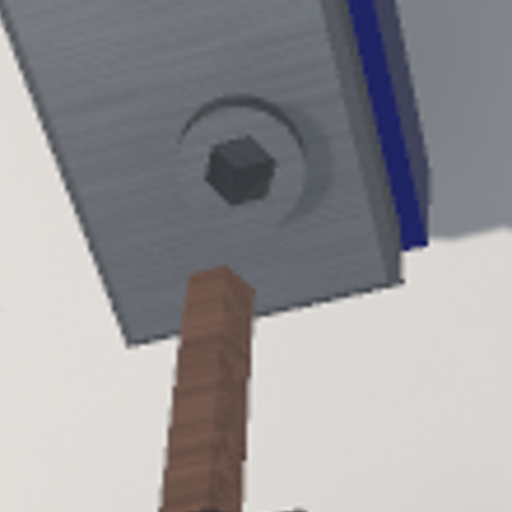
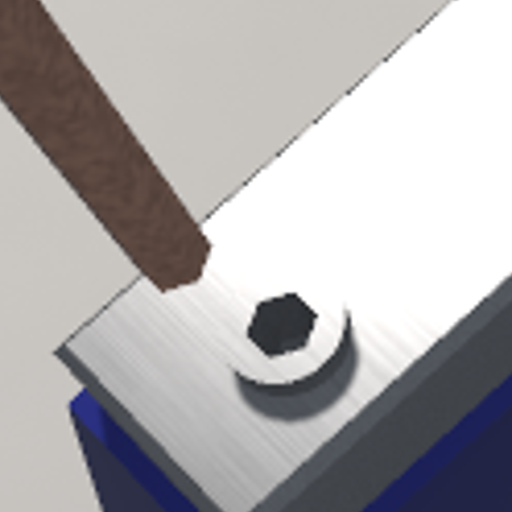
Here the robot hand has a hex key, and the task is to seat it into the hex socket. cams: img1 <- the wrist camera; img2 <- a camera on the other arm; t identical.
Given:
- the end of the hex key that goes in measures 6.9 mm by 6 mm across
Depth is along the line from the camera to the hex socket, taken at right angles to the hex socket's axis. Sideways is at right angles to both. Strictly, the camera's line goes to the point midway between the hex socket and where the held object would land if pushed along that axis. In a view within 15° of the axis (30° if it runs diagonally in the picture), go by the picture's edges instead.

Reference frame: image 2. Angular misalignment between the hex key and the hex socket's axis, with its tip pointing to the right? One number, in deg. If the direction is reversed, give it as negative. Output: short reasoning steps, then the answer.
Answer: Tip at (176, 260)
30 mm back along its center line: (20, 53)
If it were straight, that would be at (33, 44)
The difference has a component of 15.9 px to the left
At about 14.3 px/mm, that's 15.9 / 14.3 = 1.1 mm
Its rear end leans asin(1.1 / 30) = 2° that way, so its tip points to the right
Answer: 2
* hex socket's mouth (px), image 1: (240, 171)
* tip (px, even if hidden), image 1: (218, 296)
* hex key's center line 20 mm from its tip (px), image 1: (207, 425)
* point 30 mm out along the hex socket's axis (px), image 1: (225, 332)
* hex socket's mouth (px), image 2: (281, 324)
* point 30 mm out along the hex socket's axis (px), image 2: (175, 145)
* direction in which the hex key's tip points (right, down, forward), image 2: [0.22, 0.32, 0.92]
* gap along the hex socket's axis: 14.9 mm
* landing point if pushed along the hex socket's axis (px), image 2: (229, 338)
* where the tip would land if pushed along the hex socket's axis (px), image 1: (226, 221)
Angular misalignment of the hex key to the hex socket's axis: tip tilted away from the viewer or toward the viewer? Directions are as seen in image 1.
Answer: toward
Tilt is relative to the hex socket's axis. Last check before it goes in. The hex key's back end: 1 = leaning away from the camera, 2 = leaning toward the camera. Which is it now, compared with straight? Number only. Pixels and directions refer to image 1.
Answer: 1
